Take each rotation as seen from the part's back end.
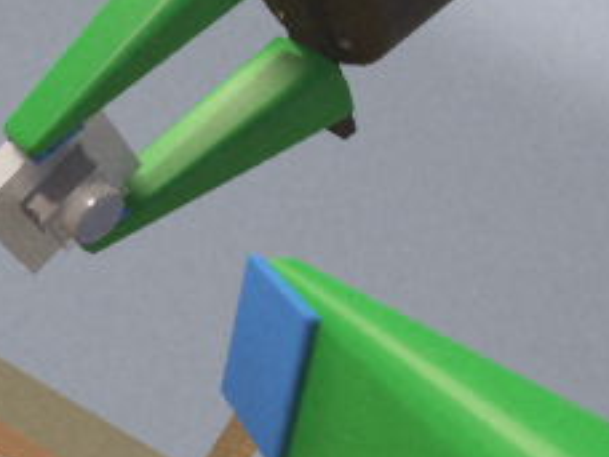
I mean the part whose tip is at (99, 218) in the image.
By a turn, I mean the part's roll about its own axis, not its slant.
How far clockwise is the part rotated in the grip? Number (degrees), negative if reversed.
7
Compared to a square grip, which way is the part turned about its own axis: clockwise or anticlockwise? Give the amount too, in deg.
Clockwise, 7°
